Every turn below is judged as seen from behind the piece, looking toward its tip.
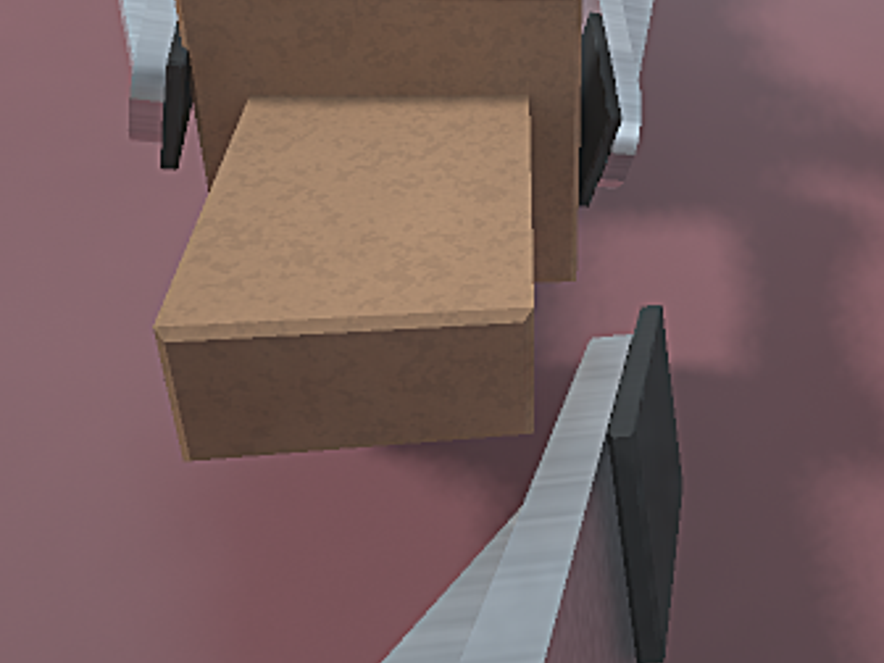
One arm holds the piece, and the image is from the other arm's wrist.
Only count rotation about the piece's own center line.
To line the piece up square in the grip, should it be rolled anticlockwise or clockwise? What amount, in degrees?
anticlockwise, 12°
